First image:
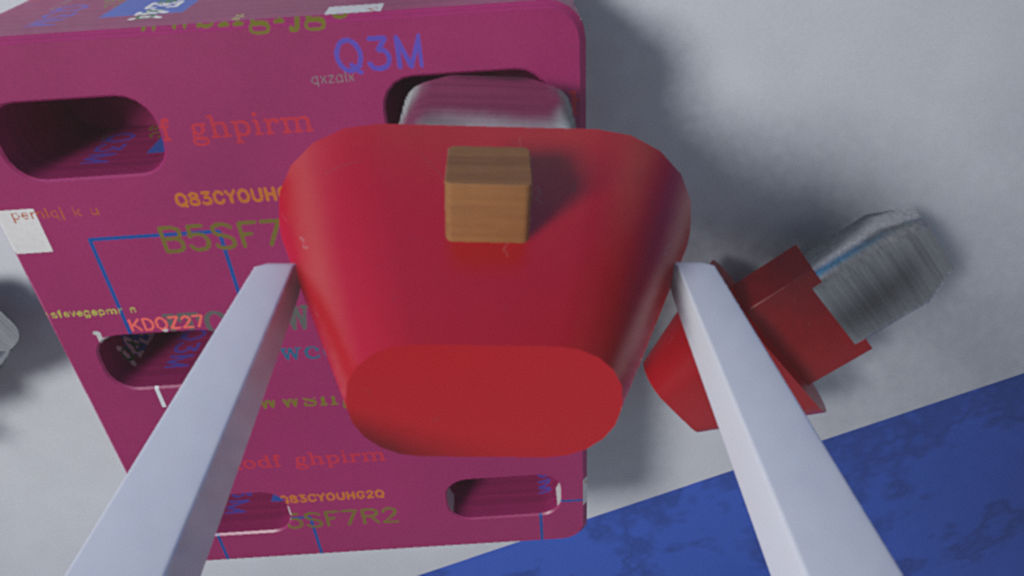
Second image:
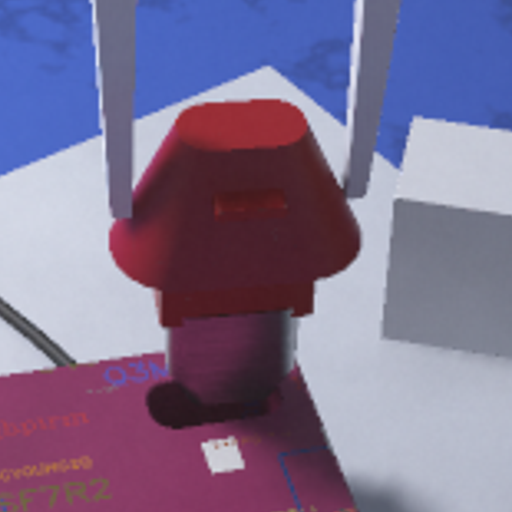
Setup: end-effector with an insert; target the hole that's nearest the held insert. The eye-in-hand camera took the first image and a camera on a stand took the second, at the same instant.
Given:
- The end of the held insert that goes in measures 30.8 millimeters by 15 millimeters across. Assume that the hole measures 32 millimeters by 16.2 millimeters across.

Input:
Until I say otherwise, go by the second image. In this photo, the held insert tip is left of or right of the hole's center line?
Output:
right
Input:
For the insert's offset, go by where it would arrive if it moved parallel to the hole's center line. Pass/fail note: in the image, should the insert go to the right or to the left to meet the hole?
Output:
To the left
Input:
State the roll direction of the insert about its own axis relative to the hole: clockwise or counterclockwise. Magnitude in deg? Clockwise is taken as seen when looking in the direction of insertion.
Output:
5° clockwise
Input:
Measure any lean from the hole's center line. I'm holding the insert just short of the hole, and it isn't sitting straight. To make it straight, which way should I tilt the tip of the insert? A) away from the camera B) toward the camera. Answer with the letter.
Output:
B
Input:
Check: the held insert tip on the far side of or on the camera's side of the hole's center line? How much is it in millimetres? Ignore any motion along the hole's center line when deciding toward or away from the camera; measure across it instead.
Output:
3 mm to the far side
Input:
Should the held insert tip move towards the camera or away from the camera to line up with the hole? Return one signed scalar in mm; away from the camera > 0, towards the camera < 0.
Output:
-3
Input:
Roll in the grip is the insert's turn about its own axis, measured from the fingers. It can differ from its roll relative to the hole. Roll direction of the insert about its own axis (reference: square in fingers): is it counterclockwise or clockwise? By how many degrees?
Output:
1° clockwise
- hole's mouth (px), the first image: (467, 114)
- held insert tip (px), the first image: (488, 101)
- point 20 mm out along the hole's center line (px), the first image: (465, 155)
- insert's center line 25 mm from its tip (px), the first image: (487, 159)
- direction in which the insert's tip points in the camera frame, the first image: [-0.02, -0.59, 0.81]
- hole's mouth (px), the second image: (214, 398)
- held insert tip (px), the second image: (229, 387)
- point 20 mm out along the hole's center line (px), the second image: (217, 336)
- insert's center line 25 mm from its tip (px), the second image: (232, 312)
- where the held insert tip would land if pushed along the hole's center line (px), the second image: (228, 388)
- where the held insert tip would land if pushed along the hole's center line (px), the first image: (488, 100)
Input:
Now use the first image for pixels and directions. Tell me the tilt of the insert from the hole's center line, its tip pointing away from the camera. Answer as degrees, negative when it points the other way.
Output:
-2
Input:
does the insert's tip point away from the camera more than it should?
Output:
no
